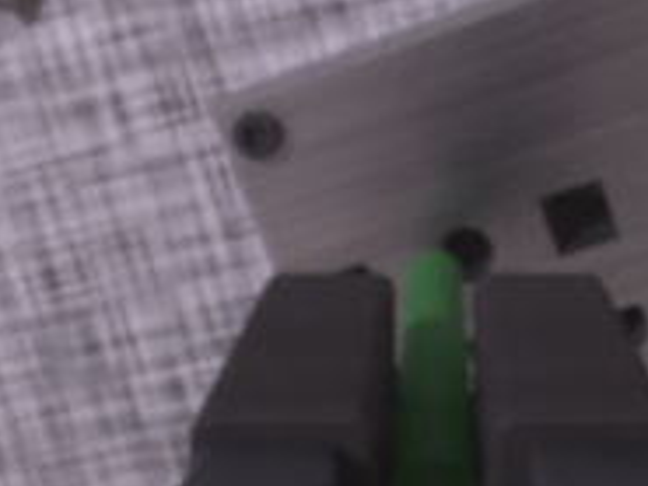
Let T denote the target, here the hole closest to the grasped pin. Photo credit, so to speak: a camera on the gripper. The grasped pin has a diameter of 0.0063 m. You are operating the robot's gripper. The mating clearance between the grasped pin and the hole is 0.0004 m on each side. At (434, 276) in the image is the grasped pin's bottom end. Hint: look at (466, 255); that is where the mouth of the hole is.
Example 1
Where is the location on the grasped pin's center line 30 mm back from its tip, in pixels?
(434, 404)
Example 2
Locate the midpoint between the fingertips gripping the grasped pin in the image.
(434, 374)
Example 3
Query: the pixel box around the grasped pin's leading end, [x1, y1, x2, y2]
[406, 250, 461, 303]
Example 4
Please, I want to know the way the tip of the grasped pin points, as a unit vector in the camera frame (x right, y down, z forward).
[0.00, -0.16, 0.99]
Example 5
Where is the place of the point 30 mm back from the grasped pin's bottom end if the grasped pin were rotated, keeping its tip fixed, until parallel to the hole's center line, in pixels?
(400, 404)
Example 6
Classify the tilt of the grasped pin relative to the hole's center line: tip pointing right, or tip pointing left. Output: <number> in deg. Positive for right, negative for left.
-5.2
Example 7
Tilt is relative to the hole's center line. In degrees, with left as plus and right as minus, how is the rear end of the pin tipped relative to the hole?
-5.2°
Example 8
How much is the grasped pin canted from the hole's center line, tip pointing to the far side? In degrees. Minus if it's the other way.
1.2
